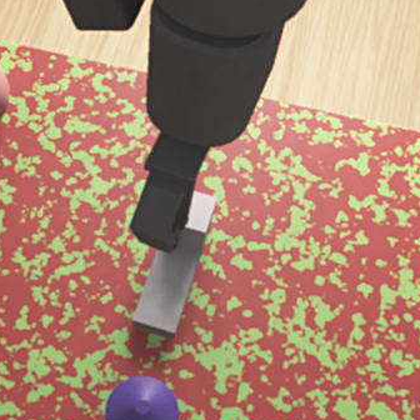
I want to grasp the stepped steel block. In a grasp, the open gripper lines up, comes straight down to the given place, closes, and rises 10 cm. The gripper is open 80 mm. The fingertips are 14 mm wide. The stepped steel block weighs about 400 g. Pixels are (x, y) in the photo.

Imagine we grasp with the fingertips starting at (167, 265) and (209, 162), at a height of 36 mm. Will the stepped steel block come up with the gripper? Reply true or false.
true
